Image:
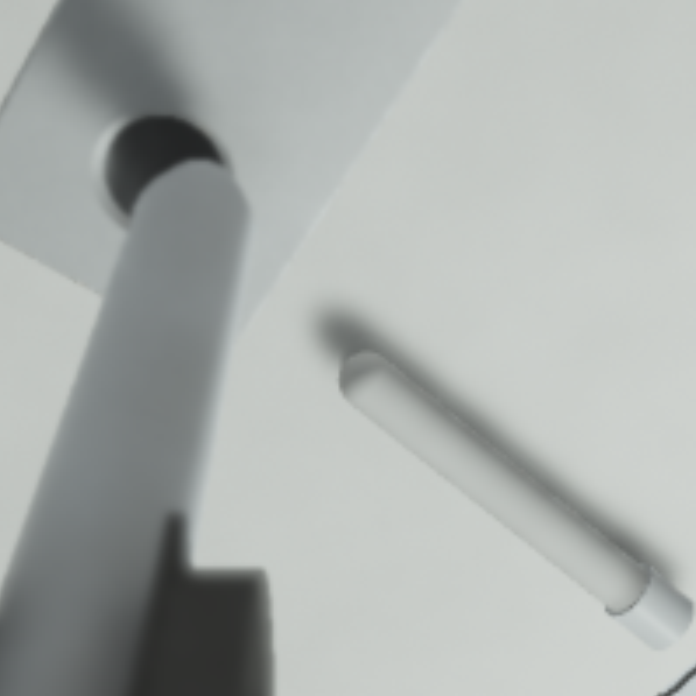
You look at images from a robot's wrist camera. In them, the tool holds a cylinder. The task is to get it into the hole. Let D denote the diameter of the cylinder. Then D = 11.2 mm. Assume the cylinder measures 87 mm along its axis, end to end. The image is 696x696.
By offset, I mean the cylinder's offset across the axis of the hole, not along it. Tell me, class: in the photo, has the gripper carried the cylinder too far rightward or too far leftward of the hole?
It has carried it too far rightward.
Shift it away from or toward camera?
Away
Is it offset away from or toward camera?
Toward
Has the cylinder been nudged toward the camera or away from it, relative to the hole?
Toward it
